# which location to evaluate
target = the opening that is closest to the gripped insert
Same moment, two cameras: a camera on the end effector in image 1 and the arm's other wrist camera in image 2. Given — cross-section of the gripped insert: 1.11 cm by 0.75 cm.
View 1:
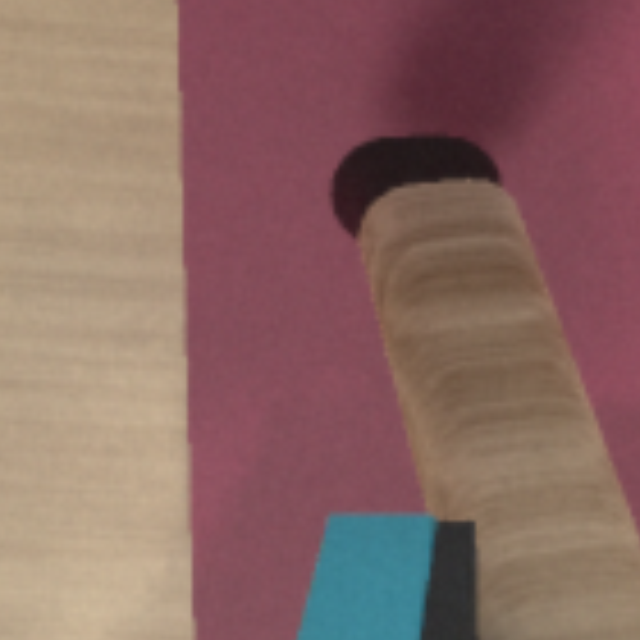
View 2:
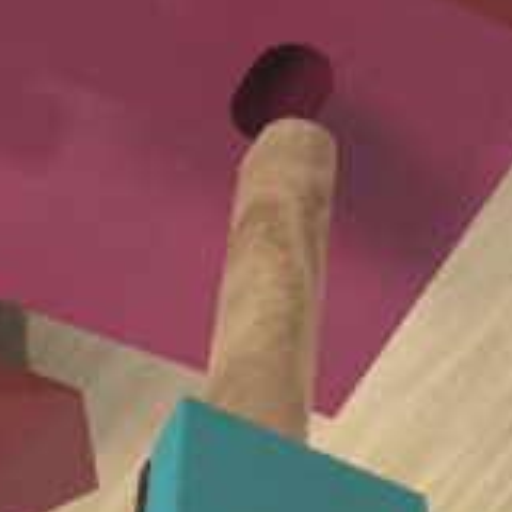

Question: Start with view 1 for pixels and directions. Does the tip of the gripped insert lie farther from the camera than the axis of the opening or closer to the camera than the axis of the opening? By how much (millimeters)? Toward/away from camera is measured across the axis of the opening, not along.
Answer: Closer, 1.0 mm
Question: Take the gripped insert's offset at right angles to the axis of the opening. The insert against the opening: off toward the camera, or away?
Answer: toward the camera
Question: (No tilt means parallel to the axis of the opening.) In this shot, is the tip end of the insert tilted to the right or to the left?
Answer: It's tilted to the left.
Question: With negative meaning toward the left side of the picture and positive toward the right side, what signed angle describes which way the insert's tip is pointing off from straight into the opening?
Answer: -9°
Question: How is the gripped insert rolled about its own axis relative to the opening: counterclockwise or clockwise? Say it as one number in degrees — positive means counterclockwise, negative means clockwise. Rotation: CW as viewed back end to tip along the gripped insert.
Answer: 1
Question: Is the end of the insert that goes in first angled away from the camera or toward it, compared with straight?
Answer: toward
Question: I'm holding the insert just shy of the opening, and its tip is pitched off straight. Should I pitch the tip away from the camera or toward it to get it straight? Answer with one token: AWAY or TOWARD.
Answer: AWAY
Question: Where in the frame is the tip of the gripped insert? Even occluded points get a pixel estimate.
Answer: (438, 226)
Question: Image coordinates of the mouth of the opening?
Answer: (416, 192)
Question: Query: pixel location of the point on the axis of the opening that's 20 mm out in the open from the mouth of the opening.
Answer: (415, 324)
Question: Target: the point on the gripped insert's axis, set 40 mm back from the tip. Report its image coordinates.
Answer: (553, 593)
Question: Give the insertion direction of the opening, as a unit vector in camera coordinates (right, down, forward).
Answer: [-0.09, -0.24, 0.97]
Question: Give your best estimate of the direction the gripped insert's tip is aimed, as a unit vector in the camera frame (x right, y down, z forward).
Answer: [-0.24, -0.32, 0.92]
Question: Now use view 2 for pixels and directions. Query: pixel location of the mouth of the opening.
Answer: (282, 94)
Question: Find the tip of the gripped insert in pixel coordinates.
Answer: (288, 156)
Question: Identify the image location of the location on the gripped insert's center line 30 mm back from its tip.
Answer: (256, 404)
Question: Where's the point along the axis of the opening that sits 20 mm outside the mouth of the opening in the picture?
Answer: (295, 224)
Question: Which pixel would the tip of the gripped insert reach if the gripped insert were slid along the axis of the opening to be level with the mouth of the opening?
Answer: (284, 109)
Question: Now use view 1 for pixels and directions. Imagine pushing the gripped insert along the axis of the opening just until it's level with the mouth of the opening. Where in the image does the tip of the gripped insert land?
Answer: (438, 179)
